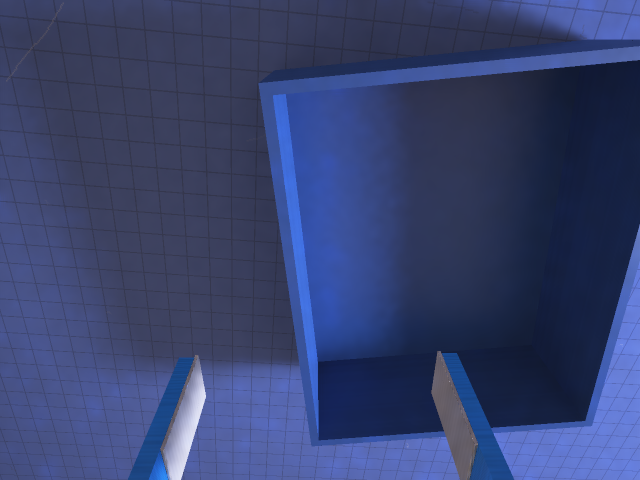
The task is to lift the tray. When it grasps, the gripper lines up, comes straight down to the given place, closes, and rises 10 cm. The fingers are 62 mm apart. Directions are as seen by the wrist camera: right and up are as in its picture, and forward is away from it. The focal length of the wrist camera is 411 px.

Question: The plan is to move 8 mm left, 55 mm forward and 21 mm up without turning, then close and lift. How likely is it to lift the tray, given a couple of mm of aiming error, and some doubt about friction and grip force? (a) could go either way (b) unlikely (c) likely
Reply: a

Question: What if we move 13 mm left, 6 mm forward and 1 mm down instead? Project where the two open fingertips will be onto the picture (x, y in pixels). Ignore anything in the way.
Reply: [163, 373] and [382, 369]

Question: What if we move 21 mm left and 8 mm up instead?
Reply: [124, 344] and [356, 340]

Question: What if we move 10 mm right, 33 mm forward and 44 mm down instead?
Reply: [258, 471] and [435, 468]

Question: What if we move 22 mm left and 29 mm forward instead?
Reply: [160, 347] and [344, 344]

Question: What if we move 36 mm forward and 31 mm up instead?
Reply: [231, 254] and [406, 251]

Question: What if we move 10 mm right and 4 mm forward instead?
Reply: [243, 371] and [467, 368]

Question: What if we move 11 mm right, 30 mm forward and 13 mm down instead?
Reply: [260, 385] and [442, 382]
